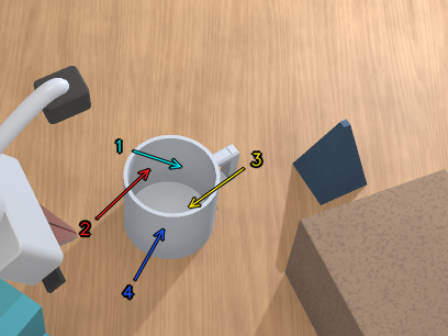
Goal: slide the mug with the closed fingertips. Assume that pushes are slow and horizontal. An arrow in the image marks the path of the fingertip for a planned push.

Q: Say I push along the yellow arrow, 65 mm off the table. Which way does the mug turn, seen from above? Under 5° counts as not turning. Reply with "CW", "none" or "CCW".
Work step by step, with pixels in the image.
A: The push goes from [243, 168] to [189, 206].
In the image, it goes mostly left.
The center of mass is at [175, 198]. Projected to the push's height, it's at [176, 179].
The push's line passes below the center of mass.
Pushing left, below the center of mass, turns it clockwise.
Answer: CW
